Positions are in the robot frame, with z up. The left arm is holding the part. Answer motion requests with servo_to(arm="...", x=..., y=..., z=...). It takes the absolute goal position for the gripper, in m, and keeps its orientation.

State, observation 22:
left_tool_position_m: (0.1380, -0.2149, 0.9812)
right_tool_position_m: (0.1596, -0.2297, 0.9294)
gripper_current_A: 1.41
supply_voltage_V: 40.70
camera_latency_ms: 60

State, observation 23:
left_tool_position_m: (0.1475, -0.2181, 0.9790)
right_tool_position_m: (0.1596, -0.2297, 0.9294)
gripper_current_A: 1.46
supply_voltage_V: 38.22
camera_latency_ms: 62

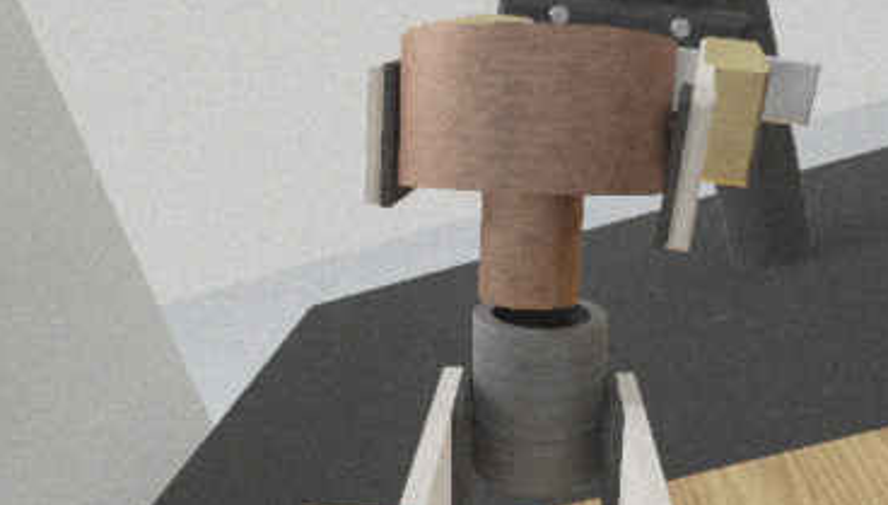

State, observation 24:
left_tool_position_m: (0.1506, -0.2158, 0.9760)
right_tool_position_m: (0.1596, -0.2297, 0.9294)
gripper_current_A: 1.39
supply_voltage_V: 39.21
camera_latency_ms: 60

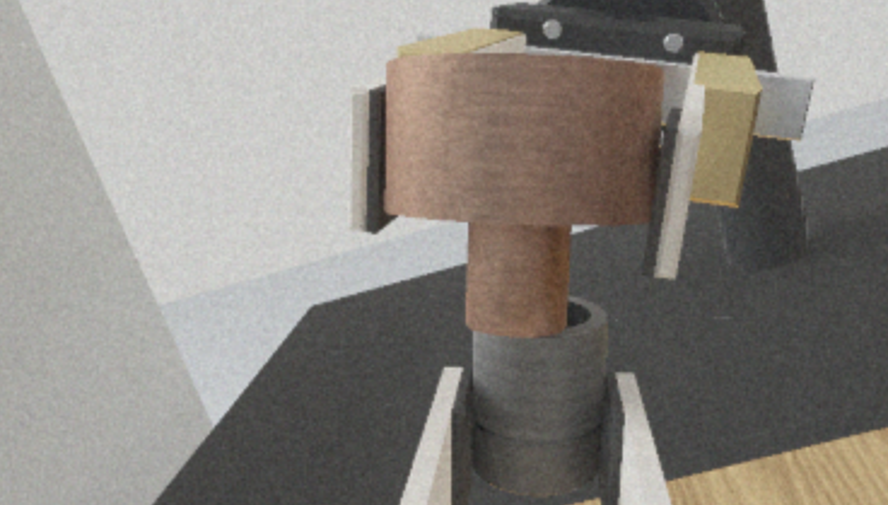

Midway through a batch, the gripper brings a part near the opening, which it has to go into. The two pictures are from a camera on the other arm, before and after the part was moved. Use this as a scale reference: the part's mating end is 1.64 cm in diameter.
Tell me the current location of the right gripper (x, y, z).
(0.1596, -0.2297, 0.9294)
